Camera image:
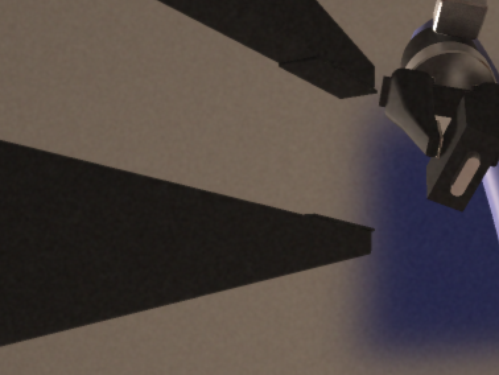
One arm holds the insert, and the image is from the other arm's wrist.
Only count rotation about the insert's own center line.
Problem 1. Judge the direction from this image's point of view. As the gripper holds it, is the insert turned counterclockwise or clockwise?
Clockwise

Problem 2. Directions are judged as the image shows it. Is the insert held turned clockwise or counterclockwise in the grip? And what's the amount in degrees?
Clockwise, 12°

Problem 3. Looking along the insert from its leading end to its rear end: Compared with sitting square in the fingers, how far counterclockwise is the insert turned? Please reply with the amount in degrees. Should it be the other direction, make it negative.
-12

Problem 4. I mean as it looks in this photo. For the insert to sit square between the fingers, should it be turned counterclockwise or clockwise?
Counterclockwise

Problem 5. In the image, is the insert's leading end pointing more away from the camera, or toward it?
Toward
